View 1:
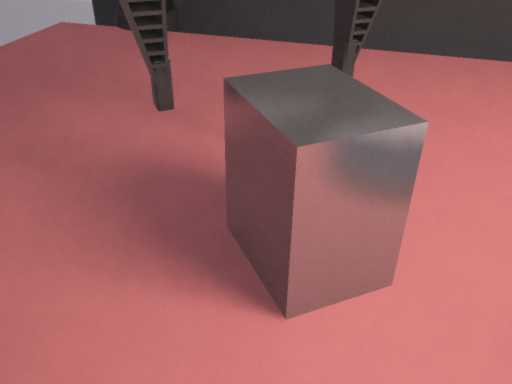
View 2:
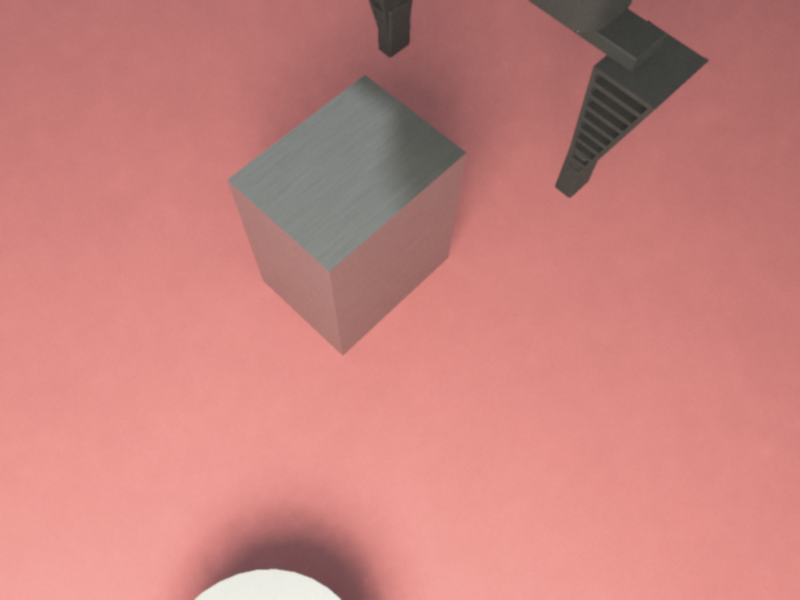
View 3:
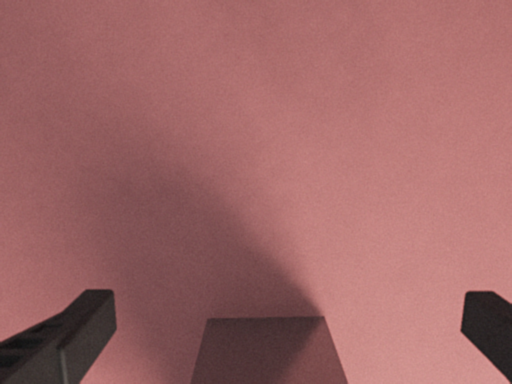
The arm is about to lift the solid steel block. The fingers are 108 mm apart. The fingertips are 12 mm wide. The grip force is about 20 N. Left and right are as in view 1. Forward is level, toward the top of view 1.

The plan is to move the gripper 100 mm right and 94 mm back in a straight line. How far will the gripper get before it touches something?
About 45 mm
